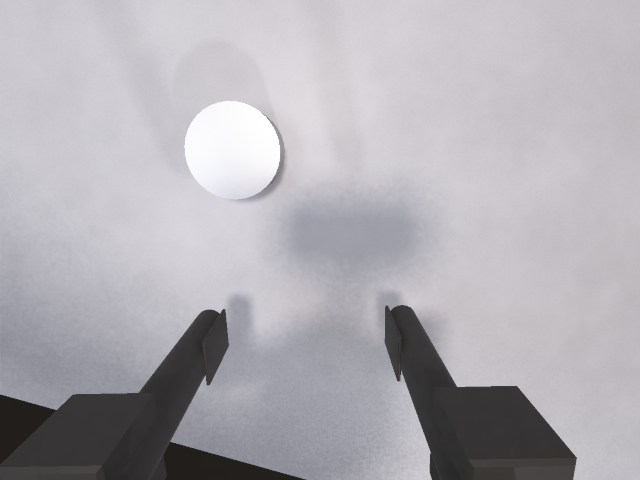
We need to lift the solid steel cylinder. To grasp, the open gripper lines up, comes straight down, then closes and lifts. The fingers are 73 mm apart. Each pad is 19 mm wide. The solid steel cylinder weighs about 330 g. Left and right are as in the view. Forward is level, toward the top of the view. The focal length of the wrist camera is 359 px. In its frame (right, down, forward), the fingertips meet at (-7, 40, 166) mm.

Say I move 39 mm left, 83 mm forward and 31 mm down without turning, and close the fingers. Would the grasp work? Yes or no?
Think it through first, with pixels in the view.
Open fingertips: (154, 144) and (302, 140)
Their height above the table: 27 mm
Way in: clear.
Between the pads: nothing. They close 4 mm short of it.
Answer: No

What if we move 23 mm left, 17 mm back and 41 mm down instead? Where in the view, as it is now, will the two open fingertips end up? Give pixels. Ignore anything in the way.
(209, 320) and (333, 318)

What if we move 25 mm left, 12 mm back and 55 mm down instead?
(211, 303) and (328, 300)

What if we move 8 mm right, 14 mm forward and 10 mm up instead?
(238, 309) and (409, 305)

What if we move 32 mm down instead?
(242, 300) and (375, 297)
